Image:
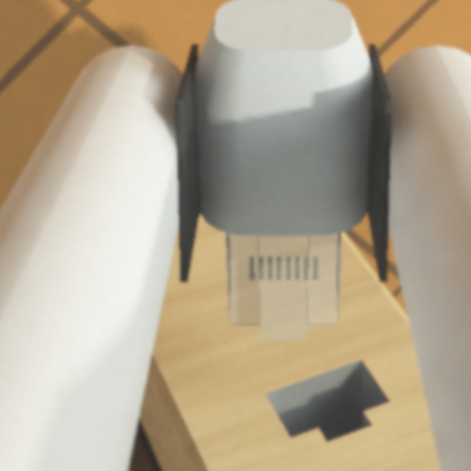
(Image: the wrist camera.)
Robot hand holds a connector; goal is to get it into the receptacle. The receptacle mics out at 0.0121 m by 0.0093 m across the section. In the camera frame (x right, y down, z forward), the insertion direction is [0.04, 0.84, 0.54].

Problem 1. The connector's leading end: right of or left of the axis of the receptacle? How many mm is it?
4.4 mm left

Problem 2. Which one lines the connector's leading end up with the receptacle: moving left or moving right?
right

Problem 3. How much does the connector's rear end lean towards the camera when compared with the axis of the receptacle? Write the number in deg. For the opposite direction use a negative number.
2

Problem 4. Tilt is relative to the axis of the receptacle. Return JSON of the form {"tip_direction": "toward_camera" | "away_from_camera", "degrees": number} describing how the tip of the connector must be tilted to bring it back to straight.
{"tip_direction": "toward_camera", "degrees": 2}

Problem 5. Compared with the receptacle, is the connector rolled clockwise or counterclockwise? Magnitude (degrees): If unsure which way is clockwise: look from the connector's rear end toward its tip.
23° clockwise

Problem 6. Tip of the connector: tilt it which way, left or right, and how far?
2° to the right

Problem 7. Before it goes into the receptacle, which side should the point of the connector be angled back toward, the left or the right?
It should be angled back toward the right.

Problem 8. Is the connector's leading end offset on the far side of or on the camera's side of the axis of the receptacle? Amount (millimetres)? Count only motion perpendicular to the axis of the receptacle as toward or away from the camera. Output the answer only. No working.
3.0 mm to the far side

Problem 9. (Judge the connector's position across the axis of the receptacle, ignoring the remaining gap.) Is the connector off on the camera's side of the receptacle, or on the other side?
the other side

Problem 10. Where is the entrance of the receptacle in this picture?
[327, 397]

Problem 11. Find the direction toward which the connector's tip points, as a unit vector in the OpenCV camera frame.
[0.00, 0.82, 0.57]

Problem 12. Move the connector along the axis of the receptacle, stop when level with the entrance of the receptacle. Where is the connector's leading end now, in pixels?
[287, 379]
